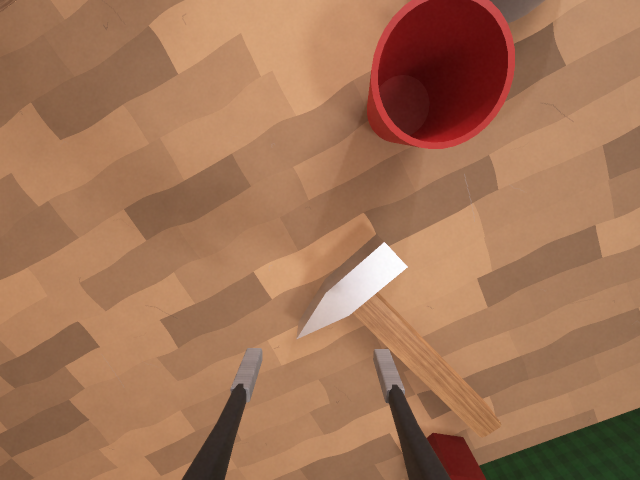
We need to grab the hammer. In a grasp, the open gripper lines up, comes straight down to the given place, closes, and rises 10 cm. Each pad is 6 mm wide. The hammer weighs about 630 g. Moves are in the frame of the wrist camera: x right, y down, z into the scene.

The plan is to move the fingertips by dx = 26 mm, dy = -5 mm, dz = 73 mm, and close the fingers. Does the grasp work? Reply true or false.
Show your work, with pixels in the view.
Open fingertips: (309, 312) and (385, 313)
Their height above the table: 14 mm
Way in: a finger hits the hammer at (307, 325).
Answer: false

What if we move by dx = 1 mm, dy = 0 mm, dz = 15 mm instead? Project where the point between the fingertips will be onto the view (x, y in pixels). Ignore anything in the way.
(319, 344)

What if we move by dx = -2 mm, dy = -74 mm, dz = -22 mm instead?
(314, 235)
